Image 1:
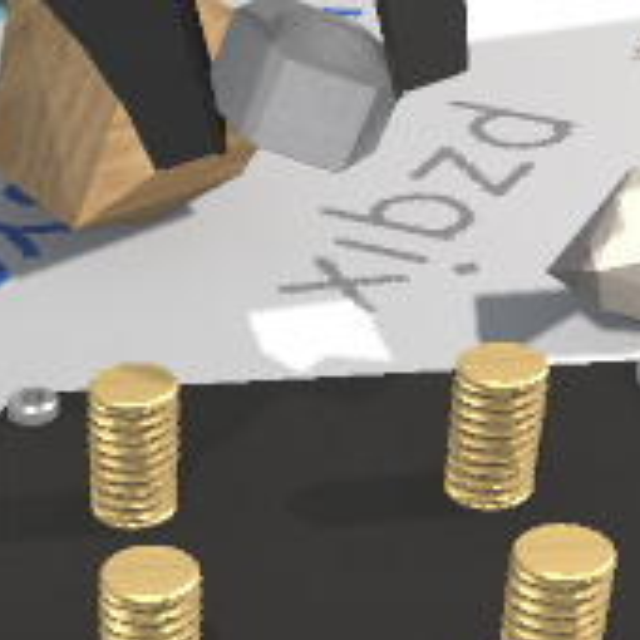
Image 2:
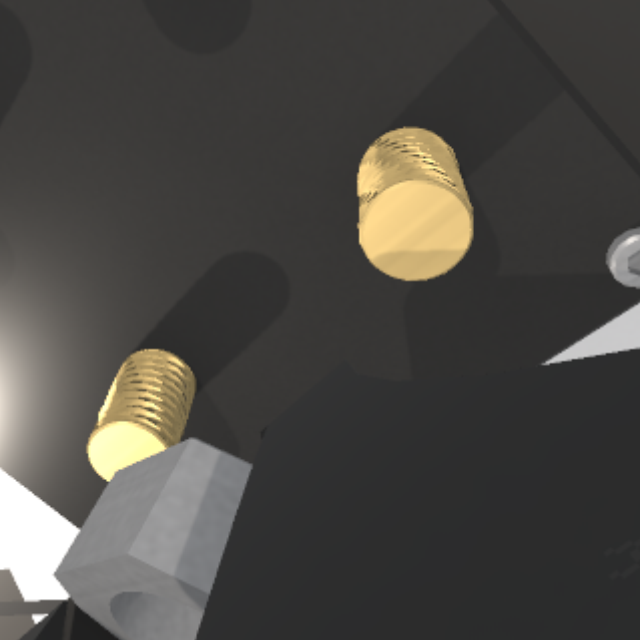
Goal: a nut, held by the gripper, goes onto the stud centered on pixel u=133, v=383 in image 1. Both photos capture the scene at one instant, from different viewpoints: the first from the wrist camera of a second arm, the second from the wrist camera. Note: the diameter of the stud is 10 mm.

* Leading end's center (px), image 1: (287,125)
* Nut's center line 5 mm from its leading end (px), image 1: (308,75)
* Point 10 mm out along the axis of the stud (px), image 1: (132,294)
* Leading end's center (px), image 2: (240,526)
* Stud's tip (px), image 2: (416,233)
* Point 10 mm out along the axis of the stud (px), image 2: (424,286)
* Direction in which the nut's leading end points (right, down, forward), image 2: [0.41, -0.66, 0.63]
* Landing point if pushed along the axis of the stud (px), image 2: (275,320)
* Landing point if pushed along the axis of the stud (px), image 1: (277,383)
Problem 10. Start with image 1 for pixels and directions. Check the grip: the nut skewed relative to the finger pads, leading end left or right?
Left
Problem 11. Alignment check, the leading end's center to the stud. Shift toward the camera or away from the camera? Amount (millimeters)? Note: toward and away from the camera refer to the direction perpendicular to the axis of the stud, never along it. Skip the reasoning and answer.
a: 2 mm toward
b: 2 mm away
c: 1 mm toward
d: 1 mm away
d
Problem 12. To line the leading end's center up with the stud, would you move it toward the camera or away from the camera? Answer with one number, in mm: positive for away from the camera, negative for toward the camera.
1
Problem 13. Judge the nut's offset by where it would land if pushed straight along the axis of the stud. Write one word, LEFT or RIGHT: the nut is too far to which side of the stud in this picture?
RIGHT
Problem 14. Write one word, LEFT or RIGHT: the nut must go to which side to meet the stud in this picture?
LEFT
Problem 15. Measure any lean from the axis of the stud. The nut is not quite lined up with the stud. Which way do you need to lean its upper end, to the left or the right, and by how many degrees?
To the left, 21°
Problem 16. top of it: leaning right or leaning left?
right
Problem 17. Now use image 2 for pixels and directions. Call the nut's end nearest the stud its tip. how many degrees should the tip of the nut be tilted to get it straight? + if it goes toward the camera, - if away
-14°
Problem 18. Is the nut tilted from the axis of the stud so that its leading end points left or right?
Right
